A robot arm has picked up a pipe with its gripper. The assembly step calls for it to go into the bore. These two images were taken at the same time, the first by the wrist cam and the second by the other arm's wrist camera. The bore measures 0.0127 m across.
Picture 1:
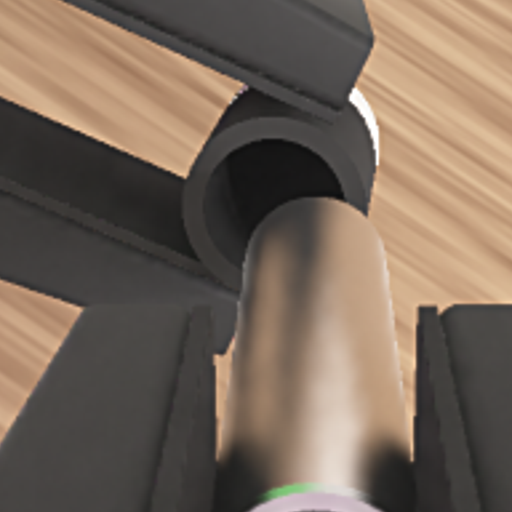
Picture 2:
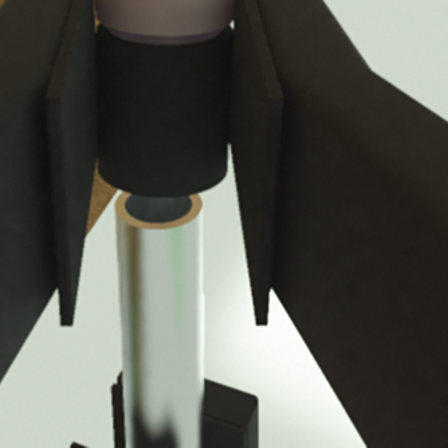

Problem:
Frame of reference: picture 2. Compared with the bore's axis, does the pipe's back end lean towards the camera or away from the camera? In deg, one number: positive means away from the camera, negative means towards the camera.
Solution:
4
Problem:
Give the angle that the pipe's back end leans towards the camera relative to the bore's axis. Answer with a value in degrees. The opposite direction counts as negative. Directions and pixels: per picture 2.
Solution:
-4
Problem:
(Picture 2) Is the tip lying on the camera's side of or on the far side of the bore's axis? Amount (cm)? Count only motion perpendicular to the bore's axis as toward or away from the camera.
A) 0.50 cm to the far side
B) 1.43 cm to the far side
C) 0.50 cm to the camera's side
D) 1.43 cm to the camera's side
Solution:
A
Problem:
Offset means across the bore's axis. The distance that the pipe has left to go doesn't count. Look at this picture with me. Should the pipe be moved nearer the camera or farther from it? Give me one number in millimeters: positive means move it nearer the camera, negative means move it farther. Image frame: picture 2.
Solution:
+5.0 mm
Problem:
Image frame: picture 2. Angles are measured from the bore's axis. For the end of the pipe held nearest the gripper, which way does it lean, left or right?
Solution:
right
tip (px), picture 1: (315, 265)
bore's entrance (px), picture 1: (274, 209)
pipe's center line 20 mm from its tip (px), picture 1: (315, 347)
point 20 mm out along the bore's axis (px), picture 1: (247, 279)
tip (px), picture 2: (158, 204)
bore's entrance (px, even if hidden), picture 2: (162, 166)
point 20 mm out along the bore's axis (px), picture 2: (160, 303)
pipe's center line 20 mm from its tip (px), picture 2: (161, 324)
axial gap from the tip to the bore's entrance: 0.80 cm
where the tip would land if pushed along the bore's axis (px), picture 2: (159, 149)
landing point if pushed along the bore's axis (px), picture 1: (322, 238)
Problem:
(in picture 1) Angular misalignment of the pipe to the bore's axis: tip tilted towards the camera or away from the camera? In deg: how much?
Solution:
1 degree away
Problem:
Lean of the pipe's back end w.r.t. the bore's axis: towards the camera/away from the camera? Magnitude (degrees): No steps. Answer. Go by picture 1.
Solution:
1 degree towards
